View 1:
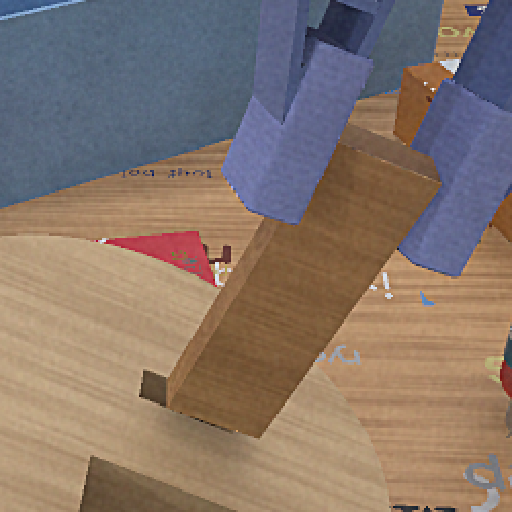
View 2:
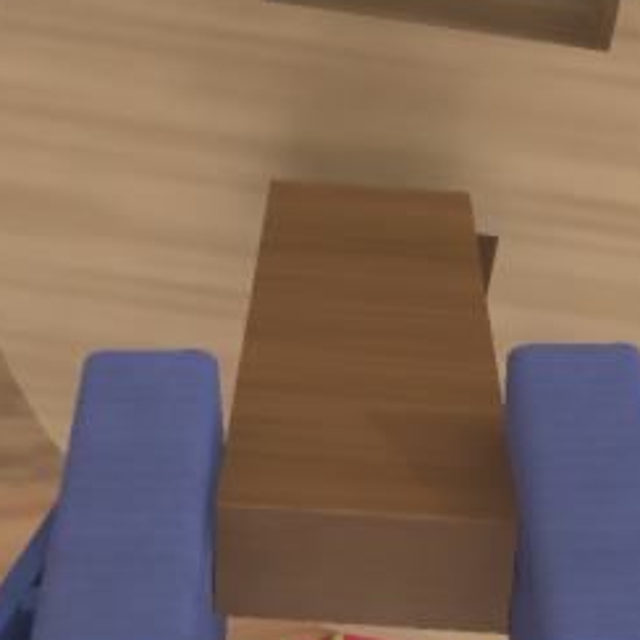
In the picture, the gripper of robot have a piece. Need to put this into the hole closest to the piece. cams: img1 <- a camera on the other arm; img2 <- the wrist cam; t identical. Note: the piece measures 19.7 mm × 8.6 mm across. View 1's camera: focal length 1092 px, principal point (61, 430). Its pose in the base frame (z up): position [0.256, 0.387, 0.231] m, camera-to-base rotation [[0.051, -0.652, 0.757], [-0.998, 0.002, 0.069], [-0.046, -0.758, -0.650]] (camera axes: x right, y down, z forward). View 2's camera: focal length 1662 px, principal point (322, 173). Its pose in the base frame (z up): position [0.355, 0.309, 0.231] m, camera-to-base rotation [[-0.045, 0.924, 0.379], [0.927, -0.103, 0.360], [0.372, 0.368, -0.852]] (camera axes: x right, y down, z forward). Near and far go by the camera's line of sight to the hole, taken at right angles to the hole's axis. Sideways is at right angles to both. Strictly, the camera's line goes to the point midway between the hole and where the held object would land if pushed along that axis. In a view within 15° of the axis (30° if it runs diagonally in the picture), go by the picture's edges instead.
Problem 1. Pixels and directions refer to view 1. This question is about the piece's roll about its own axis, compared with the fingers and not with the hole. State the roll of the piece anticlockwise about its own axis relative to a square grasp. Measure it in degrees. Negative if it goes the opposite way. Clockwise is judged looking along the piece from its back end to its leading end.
-5
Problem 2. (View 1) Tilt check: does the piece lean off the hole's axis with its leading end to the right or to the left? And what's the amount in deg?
Left, 1°
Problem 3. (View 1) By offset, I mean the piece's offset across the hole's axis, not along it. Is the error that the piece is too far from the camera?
No
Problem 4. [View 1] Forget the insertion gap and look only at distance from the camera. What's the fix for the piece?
Move it away from the camera.
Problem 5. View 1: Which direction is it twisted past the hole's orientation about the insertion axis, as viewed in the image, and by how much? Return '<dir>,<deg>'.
counterclockwise,5
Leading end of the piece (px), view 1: (212, 409)
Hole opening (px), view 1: (188, 401)
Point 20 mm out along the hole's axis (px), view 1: (231, 328)
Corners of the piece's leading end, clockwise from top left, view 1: (166, 379), (256, 410), (258, 440), (166, 408)
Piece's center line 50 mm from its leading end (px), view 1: (346, 206)
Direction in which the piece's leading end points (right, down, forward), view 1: [-0.35, 0.66, 0.66]
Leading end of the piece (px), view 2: (367, 225)
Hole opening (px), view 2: (393, 263)
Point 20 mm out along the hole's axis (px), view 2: (399, 348)
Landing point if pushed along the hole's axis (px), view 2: (366, 209)
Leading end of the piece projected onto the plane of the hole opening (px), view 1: (202, 425)
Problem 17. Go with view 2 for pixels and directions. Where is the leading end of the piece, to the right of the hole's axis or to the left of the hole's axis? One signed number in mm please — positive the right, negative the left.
-2.5
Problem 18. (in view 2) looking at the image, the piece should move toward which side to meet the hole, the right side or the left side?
the right side
